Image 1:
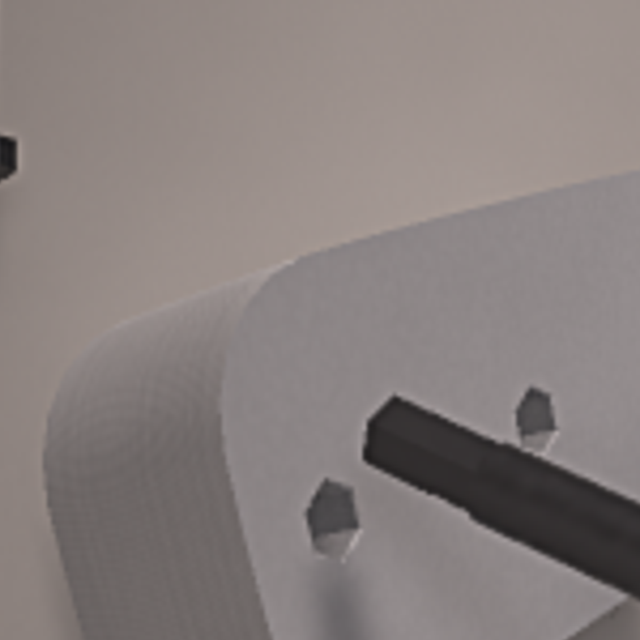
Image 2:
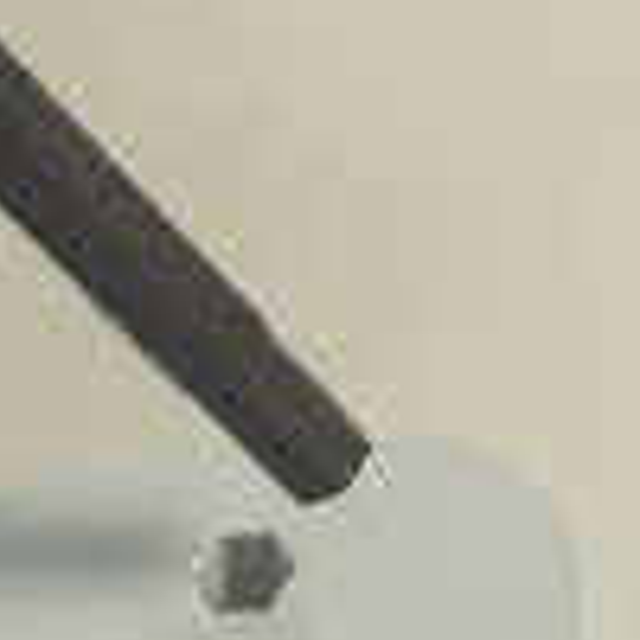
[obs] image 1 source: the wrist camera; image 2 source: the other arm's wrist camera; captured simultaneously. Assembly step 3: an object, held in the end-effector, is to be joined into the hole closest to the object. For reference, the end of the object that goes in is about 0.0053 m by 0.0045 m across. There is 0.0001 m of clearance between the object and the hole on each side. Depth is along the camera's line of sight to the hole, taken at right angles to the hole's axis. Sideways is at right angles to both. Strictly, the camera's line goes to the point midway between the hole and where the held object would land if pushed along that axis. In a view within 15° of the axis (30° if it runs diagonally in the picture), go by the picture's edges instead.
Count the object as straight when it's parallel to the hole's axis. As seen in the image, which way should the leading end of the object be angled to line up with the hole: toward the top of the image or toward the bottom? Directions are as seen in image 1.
bottom

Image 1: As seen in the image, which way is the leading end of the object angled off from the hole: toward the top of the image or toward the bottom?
top

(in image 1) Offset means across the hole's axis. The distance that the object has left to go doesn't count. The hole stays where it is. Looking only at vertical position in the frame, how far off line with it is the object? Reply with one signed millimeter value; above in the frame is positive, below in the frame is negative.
+5 mm

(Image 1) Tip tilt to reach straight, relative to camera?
4° away from the camera.

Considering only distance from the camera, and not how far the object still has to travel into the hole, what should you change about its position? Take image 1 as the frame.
Move it farther from the camera

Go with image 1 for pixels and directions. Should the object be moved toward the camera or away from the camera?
away from the camera
